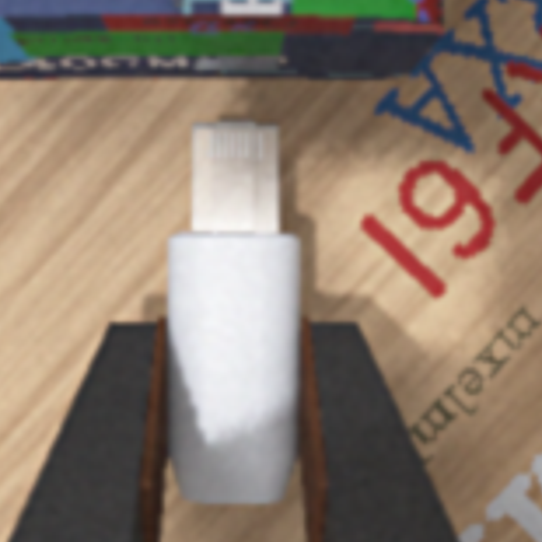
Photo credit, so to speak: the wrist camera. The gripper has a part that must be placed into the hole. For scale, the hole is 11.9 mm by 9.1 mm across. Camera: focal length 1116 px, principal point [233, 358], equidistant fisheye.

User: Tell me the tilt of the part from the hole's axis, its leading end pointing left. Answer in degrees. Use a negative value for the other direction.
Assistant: 0
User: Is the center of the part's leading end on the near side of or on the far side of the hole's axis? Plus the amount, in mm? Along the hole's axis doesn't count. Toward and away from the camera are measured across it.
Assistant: Unclear from this view: probably between 2.0 mm to the near side and 9.0 mm to the far side. I'd look again from closer, or from another side.
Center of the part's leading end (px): [235, 126]
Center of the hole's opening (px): [236, 64]
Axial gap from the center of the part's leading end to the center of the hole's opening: 8.8 mm
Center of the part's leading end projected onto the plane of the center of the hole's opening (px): [236, 64]
